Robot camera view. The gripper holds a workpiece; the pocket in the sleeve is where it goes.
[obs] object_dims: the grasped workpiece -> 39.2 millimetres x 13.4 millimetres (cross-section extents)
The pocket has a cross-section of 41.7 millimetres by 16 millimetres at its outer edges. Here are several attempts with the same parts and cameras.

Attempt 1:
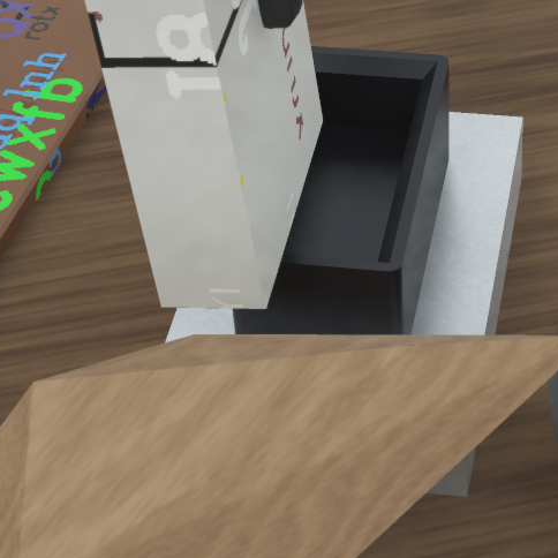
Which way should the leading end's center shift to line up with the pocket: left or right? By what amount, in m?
0.0136 m right

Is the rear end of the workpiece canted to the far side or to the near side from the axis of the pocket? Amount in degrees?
1.4° to the far side
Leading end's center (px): (246, 211)
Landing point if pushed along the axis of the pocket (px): (248, 233)
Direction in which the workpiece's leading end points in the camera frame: [0.11, 0.75, 0.65]
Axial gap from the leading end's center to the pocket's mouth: 0.0037 m

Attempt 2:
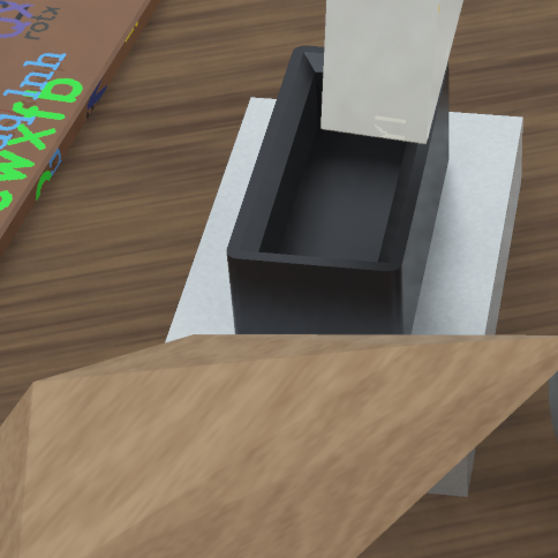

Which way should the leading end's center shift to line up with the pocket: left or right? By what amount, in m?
0.0078 m left

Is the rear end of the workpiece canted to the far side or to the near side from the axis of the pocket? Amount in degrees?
1.4° to the far side
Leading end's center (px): (397, 54)
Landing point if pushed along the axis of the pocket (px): (400, 152)
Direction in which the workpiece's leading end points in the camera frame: [-0.06, 0.76, 0.65]
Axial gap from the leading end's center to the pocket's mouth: 0.0163 m

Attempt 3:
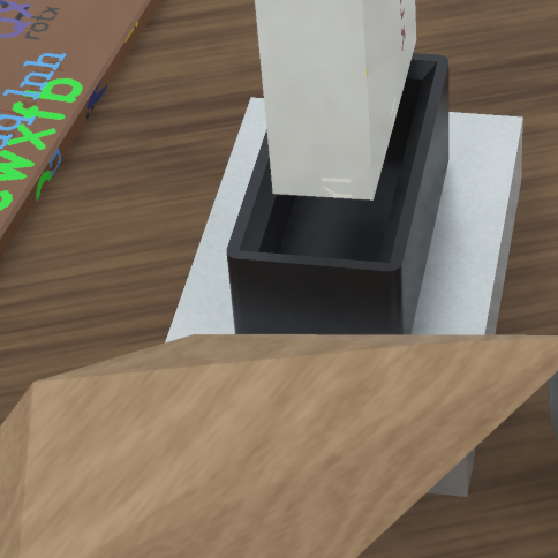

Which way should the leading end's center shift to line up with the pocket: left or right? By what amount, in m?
0.0009 m left

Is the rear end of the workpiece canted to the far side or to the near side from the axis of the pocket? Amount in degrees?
2.1° to the far side
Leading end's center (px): (348, 114)
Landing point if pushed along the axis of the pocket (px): (349, 133)
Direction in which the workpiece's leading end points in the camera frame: [0.04, 0.77, 0.64]
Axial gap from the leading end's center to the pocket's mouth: 0.0033 m

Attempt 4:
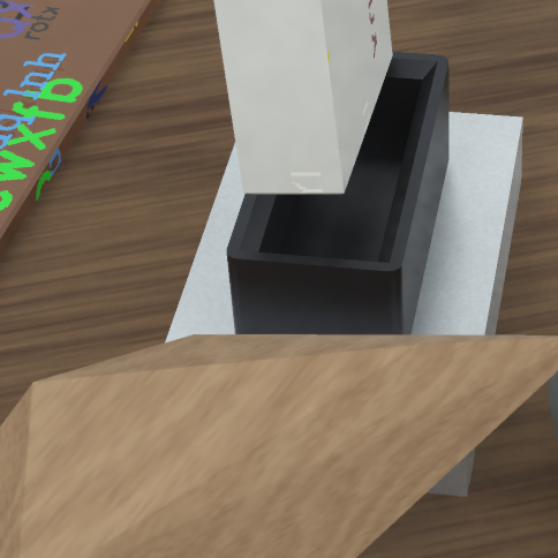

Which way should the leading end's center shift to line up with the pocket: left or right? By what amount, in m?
0.0028 m right

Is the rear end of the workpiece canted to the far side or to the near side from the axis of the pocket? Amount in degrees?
8.5° to the far side
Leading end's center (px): (322, 122)
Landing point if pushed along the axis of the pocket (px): (323, 144)
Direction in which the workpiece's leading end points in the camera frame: [0.09, 0.83, 0.55]
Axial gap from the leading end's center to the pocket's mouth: 0.0037 m

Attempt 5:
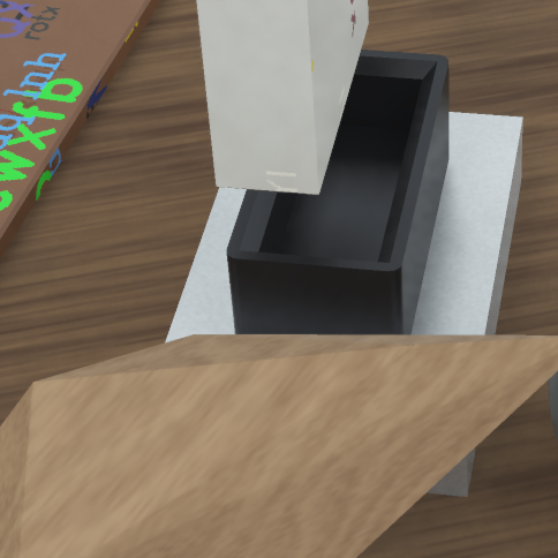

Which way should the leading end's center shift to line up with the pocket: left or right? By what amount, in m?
0.0061 m right

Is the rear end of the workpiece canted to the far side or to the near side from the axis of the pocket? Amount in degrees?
0.0°
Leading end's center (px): (296, 102)
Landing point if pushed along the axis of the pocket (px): (300, 156)
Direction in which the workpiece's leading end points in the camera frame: [0.02, 0.74, 0.67]
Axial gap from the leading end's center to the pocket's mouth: 0.0092 m

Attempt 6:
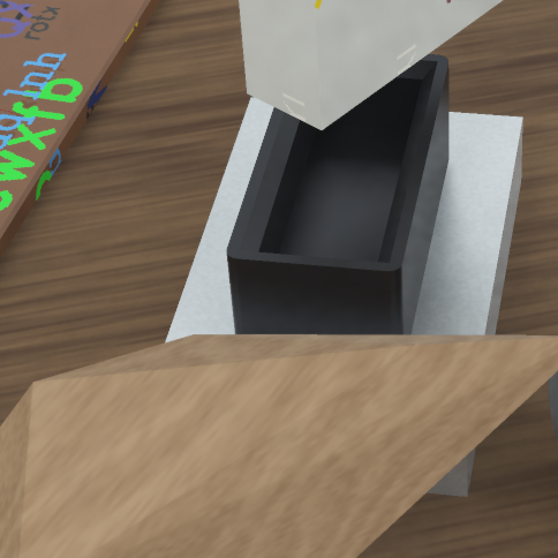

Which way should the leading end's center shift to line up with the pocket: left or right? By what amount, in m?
0.0054 m left

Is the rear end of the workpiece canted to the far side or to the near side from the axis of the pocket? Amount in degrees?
0.0°
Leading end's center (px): (378, 47)
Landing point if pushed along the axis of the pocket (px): (380, 107)
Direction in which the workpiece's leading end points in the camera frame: [0.02, 0.74, 0.67]
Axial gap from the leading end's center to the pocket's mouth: 0.0103 m

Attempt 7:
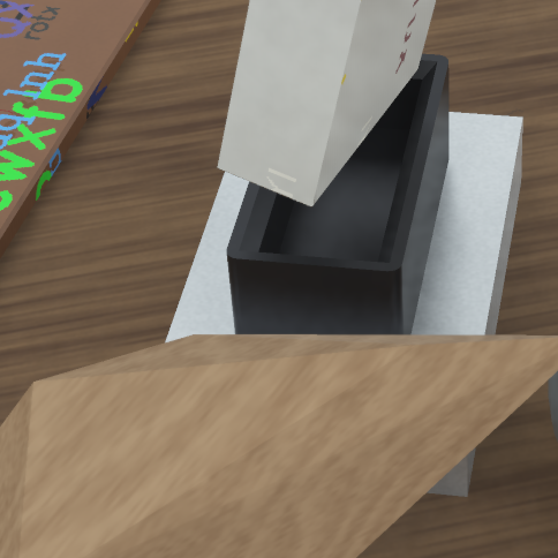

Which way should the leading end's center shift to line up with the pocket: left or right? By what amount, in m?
0.0027 m right

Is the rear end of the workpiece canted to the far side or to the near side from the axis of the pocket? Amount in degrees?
1.3° to the far side
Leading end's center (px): (322, 117)
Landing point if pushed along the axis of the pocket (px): (324, 160)
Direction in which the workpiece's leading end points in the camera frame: [-0.21, 0.75, 0.63]
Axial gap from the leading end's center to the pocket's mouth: 0.0073 m

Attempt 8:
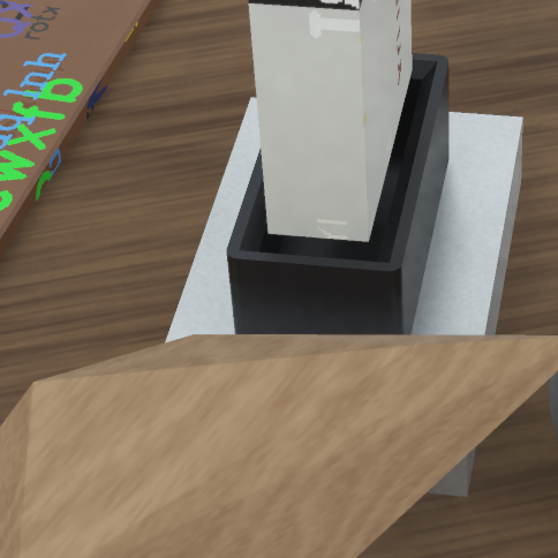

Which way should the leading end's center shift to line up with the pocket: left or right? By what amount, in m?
0.0000 m

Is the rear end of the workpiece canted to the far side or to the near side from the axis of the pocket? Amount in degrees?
0.0°
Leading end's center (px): (343, 149)
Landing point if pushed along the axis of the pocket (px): (343, 150)
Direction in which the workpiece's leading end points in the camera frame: [0.02, 0.74, 0.67]
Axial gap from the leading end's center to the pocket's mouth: 0.0002 m
